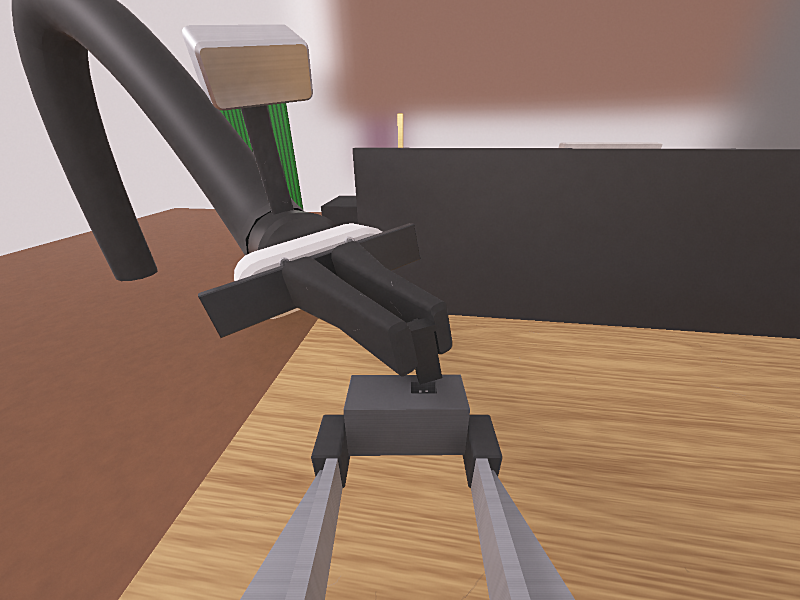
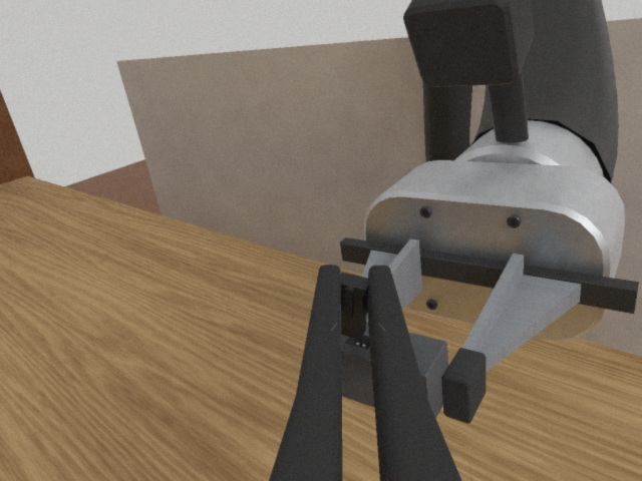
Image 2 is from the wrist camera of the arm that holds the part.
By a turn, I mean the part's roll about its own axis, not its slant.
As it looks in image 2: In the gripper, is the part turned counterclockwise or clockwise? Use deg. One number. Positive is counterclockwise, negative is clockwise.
-21
